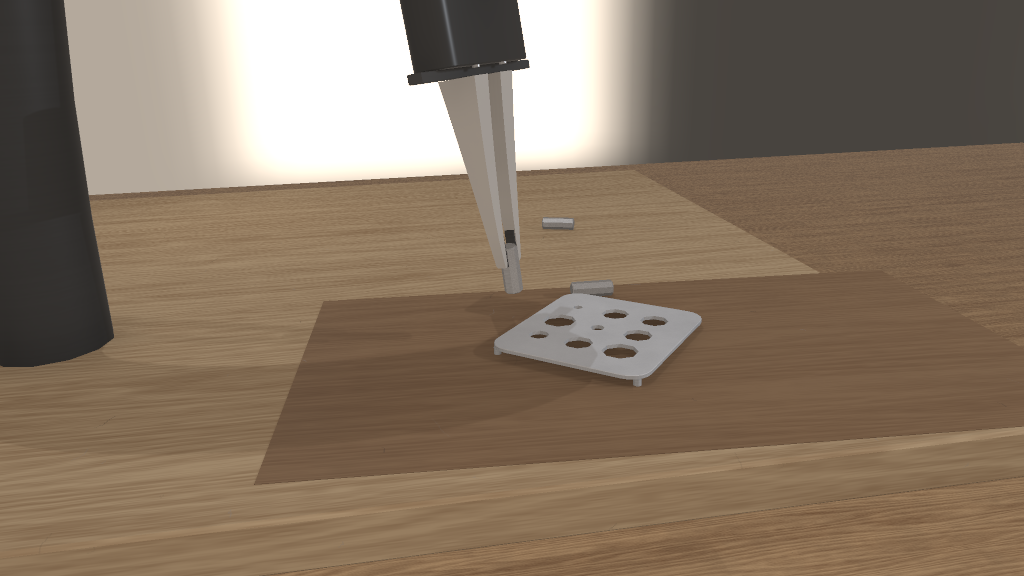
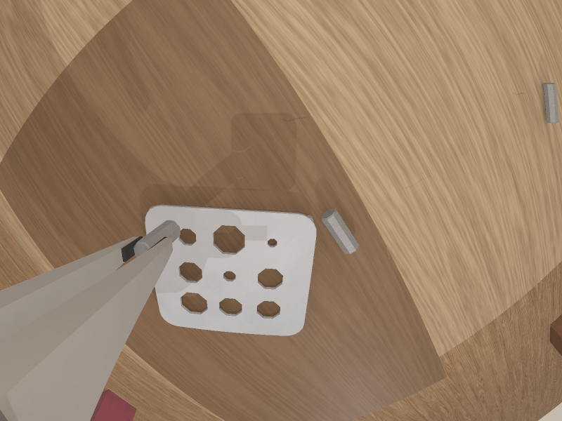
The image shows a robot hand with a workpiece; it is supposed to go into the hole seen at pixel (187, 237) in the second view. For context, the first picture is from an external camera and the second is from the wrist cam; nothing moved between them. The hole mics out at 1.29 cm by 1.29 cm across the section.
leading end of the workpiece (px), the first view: (514, 290)
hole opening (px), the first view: (538, 334)
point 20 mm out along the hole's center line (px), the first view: (538, 306)
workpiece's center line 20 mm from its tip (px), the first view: (510, 263)
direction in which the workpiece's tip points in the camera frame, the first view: [0.13, 0.90, 0.41]
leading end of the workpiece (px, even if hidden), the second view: (172, 229)
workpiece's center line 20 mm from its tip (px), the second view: (155, 243)
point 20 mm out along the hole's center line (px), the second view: (178, 251)
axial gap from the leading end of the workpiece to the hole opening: 28.3 mm
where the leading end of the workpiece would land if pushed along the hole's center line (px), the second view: (185, 211)
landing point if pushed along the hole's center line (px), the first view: (515, 329)
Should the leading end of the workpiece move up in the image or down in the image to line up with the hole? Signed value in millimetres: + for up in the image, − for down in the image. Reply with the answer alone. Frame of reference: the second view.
-18.9
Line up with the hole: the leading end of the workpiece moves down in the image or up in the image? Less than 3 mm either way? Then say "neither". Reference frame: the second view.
down
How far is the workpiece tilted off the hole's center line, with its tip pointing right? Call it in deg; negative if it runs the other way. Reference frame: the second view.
+8
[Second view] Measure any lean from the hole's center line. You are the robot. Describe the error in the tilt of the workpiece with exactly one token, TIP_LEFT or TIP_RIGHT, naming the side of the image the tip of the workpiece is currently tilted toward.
TIP_RIGHT
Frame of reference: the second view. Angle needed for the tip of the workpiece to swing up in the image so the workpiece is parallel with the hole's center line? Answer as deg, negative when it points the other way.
+3
